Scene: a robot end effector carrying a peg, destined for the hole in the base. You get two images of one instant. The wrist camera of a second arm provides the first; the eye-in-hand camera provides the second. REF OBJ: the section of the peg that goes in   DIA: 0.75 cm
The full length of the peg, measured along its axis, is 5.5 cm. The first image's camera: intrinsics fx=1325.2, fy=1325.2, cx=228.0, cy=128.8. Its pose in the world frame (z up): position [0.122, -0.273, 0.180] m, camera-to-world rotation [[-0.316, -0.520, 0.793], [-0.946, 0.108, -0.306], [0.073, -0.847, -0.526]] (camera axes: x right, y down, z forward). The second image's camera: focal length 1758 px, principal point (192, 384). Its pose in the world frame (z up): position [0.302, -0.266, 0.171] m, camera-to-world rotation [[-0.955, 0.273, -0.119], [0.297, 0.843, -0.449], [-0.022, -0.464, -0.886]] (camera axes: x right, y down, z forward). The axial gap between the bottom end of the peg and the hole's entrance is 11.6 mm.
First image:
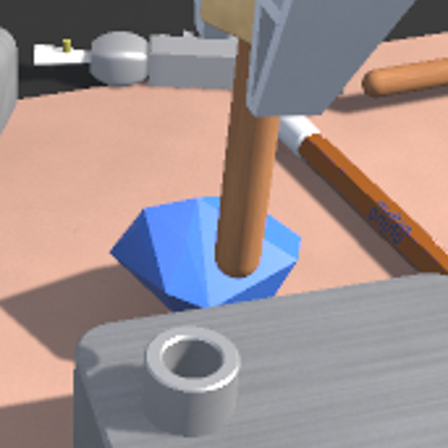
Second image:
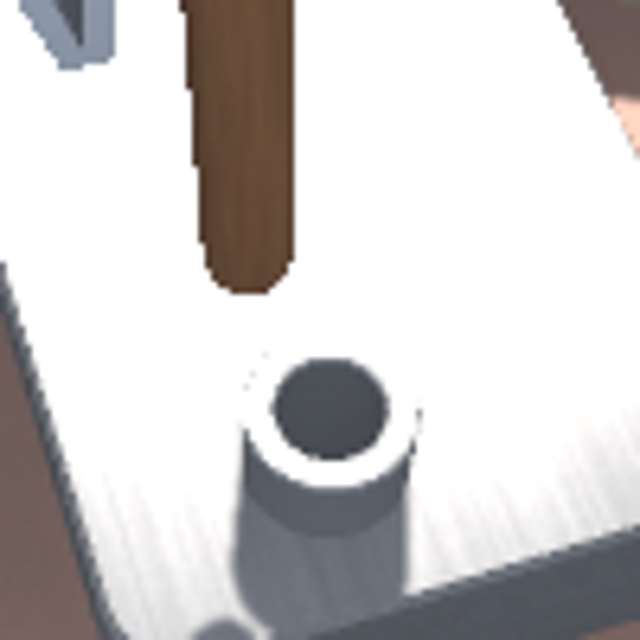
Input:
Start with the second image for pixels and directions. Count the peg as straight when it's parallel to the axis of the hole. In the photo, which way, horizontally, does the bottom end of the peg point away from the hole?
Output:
Right

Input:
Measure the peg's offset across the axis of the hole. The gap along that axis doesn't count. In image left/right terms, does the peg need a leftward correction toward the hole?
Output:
No

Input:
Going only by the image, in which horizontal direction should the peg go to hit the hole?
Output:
Rightward

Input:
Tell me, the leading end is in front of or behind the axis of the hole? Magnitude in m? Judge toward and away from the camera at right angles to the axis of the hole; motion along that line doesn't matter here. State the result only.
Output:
0.0057 m behind

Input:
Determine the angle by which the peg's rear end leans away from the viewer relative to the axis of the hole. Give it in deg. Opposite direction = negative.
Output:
1

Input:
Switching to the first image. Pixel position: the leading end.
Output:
(235, 273)

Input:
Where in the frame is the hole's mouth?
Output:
(192, 356)

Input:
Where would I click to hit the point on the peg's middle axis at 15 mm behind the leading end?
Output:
(245, 195)

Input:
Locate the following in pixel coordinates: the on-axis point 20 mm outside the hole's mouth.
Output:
(199, 257)

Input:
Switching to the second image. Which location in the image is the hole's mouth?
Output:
(330, 408)

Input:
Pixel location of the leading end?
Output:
(248, 275)

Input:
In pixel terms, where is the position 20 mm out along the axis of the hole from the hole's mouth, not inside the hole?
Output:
(343, 288)

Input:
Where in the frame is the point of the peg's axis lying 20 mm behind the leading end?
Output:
(242, 124)

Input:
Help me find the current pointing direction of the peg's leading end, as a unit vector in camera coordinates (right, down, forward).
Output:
[0.05, 0.48, 0.87]

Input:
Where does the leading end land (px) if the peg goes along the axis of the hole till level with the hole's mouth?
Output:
(247, 344)

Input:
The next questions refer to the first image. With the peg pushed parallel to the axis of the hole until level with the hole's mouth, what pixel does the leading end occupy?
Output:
(230, 329)

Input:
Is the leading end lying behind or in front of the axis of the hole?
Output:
behind

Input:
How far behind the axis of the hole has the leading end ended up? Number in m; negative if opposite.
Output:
0.0074
